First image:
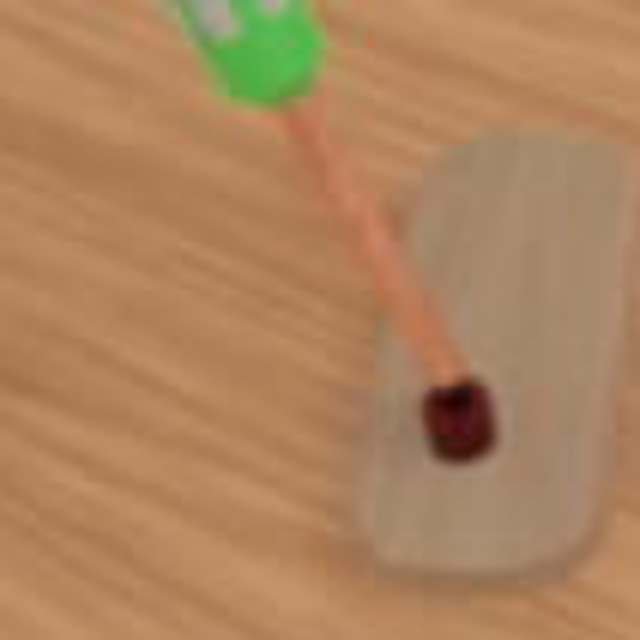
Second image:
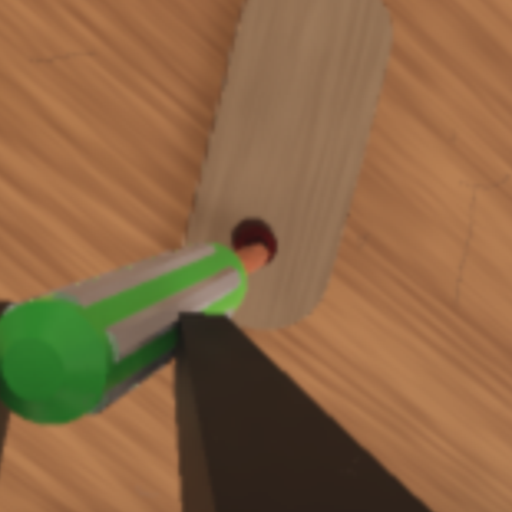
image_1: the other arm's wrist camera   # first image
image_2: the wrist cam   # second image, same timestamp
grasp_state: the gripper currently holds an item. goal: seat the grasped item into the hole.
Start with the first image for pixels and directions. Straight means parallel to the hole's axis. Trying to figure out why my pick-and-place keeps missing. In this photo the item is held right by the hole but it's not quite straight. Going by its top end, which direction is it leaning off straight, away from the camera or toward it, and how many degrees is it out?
Away from the camera, 14°

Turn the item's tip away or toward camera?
away

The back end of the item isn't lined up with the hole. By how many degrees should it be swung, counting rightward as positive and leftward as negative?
+16°

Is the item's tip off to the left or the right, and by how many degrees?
The right, 16°
